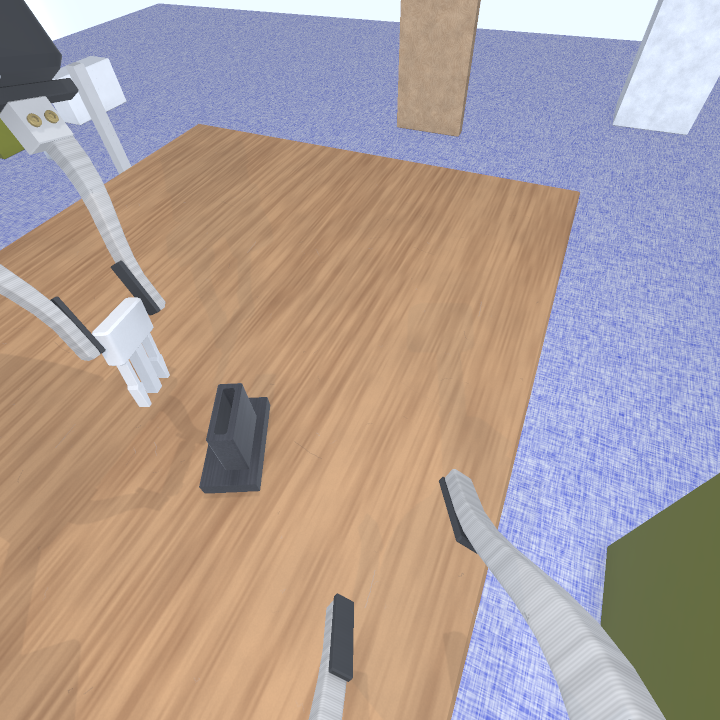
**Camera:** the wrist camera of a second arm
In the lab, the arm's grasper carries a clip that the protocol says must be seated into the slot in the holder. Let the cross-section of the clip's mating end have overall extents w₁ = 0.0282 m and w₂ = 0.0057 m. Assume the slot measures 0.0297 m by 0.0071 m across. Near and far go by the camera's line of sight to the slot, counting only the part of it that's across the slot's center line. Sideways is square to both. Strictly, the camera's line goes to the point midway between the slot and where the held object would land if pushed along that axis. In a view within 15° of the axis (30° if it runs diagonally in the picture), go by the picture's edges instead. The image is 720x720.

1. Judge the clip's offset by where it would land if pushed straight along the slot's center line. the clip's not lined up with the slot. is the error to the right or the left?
to the left
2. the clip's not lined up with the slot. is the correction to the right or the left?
to the right
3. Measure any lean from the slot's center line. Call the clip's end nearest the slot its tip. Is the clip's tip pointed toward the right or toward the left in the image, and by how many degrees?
Toward the left, 6.1°
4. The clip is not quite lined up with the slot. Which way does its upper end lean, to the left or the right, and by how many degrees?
To the right, 6.1°
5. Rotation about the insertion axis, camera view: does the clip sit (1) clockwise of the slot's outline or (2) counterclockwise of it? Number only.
1
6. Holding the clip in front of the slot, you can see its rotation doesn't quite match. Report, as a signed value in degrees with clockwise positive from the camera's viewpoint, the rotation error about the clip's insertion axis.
+4.6 degrees
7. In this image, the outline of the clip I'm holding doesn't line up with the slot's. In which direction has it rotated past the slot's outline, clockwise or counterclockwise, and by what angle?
Clockwise, 4.6°.
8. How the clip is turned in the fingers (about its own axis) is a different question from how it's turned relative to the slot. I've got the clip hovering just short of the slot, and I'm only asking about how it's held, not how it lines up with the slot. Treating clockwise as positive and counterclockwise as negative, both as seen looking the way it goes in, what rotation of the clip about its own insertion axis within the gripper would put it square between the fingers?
17.8°
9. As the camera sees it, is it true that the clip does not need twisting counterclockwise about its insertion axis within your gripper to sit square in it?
Yes
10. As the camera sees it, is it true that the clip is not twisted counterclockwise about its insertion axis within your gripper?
No
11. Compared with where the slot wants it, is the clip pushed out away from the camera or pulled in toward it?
Pushed out
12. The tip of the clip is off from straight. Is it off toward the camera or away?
toward
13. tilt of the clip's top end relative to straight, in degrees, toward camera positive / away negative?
-11.6°
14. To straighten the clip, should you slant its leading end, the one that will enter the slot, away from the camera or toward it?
away
